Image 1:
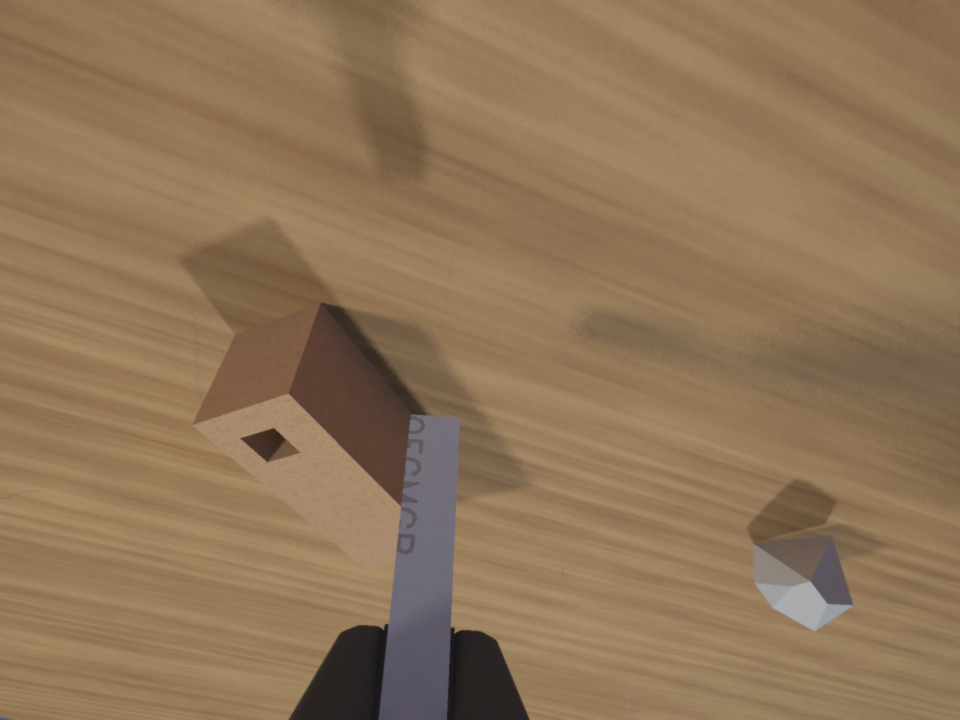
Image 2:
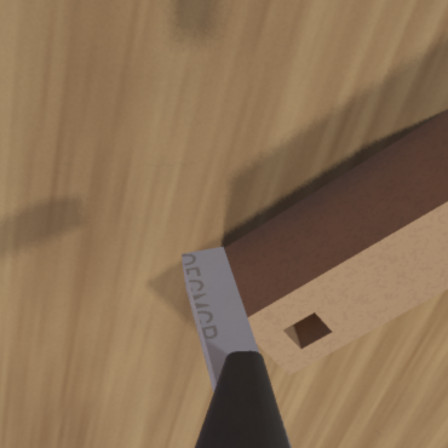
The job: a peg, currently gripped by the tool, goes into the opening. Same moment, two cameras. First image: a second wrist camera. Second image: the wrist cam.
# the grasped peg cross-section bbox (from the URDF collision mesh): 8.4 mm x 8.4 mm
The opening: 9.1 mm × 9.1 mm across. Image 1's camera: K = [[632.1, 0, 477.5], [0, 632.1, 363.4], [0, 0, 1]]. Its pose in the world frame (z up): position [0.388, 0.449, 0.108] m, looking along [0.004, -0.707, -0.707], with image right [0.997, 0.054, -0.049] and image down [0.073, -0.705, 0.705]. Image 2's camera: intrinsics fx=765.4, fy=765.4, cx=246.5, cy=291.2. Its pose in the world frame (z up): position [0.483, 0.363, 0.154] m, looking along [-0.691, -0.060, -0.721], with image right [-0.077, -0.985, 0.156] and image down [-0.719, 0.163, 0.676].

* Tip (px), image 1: (434, 428)
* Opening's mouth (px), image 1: (270, 445)
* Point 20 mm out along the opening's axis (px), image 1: (241, 529)
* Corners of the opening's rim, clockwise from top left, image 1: (239, 438), (274, 427), (300, 452), (267, 462)
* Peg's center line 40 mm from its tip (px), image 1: (416, 673)
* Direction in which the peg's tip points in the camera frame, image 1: [0.02, -0.76, 0.65]
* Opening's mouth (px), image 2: (307, 331)
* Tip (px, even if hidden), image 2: (203, 265)
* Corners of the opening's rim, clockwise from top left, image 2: (282, 330), (314, 312), (332, 331), (301, 349)
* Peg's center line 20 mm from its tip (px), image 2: (223, 332)
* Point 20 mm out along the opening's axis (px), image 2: (326, 394)
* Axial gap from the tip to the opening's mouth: 10.4 mm
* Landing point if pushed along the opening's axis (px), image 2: (197, 232)
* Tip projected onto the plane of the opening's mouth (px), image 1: (439, 384)
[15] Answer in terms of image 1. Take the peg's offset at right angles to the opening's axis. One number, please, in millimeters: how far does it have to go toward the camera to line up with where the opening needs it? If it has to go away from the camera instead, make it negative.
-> -30.7 mm
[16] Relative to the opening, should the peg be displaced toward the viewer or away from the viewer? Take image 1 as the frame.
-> Away from the viewer
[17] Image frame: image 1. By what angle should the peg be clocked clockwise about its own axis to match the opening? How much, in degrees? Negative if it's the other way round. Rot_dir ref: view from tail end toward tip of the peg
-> -31
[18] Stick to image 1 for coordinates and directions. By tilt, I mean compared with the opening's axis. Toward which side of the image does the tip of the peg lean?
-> Left
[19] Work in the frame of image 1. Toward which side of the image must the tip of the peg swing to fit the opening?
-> Right
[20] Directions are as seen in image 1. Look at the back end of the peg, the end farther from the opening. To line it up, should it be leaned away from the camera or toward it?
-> Toward it
